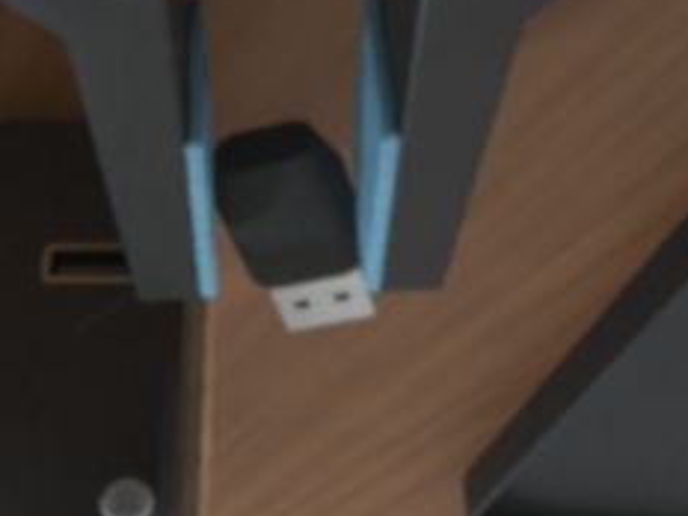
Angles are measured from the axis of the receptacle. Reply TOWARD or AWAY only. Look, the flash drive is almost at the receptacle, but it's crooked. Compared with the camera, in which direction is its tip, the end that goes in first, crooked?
TOWARD
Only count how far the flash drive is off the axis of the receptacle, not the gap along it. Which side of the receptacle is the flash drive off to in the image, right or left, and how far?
Right, 32.3 mm
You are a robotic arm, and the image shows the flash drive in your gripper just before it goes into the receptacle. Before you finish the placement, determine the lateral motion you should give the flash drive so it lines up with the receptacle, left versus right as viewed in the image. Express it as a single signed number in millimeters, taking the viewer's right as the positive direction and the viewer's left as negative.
-32.3 mm
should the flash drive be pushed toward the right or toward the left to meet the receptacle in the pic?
toward the left
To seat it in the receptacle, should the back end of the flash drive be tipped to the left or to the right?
right
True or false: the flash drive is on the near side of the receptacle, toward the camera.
True
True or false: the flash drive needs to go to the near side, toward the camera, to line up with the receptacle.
False
